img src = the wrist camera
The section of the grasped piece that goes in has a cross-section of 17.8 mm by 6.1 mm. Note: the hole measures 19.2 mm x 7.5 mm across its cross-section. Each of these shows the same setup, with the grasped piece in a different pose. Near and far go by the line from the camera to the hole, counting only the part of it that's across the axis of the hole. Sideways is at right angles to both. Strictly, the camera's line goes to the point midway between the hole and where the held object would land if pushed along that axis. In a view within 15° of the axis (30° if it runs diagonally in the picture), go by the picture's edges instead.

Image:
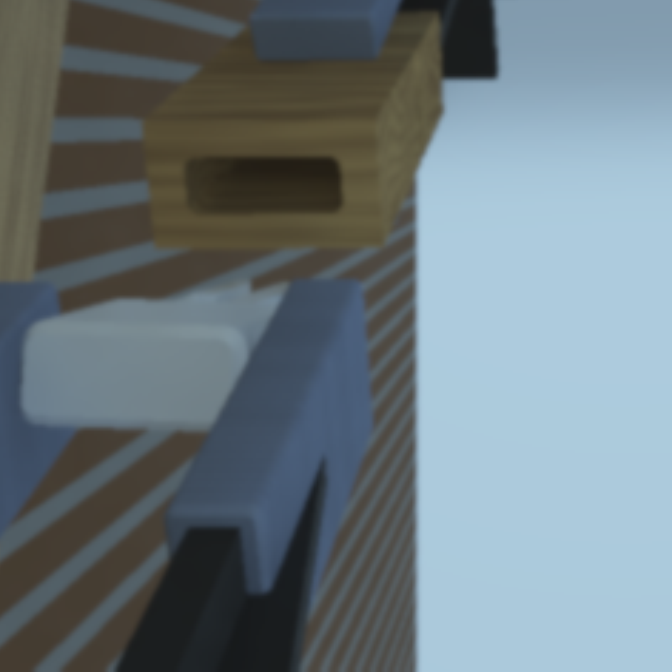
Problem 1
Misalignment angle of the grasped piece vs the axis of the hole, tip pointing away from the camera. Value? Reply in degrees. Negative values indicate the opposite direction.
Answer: +15

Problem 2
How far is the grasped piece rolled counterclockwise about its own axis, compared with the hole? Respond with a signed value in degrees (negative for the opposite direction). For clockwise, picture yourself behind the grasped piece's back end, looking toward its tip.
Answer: 0

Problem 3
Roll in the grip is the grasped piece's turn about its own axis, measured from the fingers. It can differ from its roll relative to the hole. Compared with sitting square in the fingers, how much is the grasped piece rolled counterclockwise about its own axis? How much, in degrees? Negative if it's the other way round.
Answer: -1

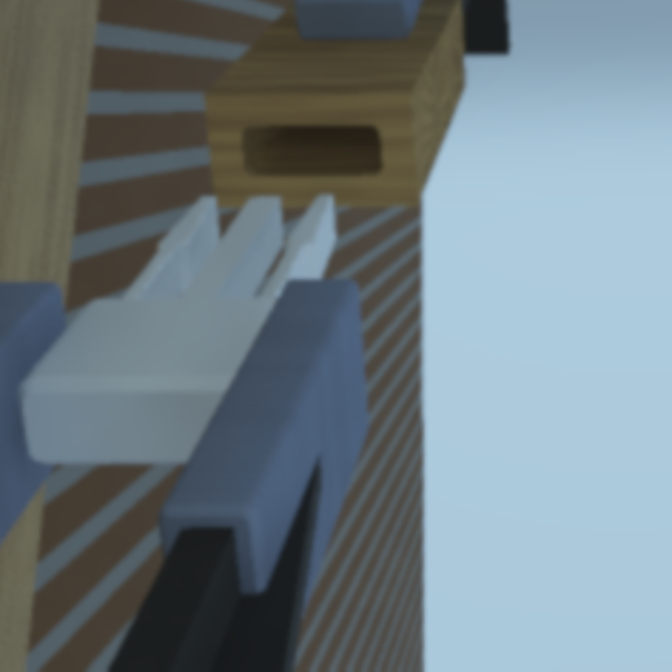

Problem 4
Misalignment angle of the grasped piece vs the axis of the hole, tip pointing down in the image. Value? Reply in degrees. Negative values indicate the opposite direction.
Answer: 0

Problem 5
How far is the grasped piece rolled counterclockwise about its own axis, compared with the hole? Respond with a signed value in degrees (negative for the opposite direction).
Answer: 0

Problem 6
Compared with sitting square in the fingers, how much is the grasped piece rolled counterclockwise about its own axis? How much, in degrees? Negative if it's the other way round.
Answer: 0

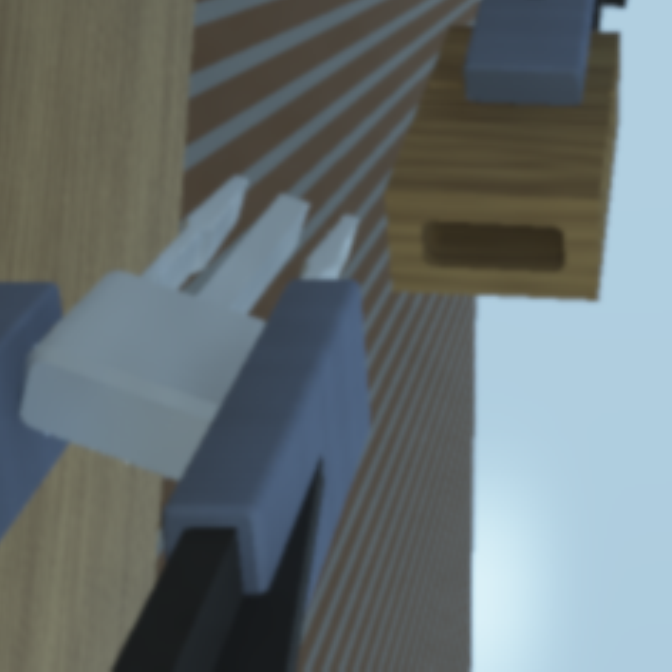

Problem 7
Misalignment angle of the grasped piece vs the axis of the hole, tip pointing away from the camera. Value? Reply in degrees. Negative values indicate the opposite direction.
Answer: +8

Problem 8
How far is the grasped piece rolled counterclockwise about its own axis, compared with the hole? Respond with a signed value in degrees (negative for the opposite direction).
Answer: -17

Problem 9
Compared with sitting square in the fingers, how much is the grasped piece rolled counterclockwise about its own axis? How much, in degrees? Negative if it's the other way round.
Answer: -19

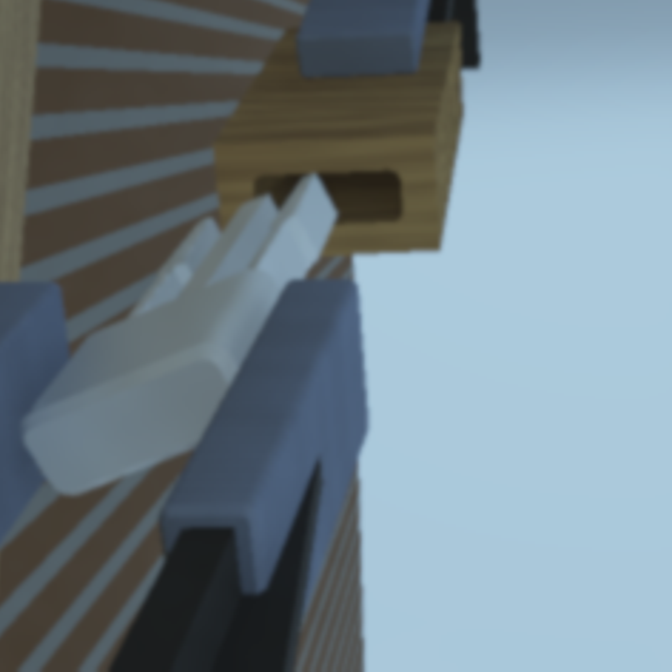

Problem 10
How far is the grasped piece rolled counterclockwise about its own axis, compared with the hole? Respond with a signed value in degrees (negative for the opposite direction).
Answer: +23

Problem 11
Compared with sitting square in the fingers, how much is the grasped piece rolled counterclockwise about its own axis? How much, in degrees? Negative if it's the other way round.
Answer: +23
